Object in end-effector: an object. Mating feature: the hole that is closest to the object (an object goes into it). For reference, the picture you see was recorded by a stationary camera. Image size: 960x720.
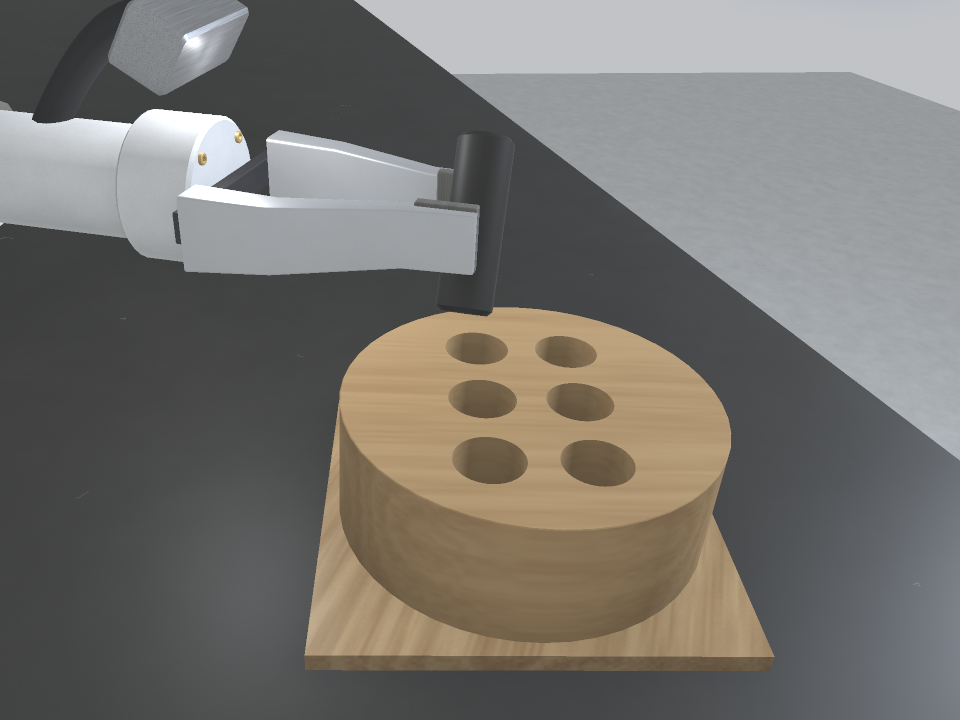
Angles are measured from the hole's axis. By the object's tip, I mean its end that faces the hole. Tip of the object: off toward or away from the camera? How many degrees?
Toward, 29°
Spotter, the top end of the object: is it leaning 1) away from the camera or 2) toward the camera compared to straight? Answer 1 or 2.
1
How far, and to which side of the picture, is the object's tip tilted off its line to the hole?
3° to the left
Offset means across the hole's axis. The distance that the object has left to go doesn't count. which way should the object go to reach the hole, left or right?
right
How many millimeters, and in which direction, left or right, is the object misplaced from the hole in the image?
6.6 mm, left
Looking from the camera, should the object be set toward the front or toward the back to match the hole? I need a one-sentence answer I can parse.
It should be set toward the front.
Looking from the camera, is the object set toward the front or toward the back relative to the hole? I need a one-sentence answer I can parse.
It is set toward the back.
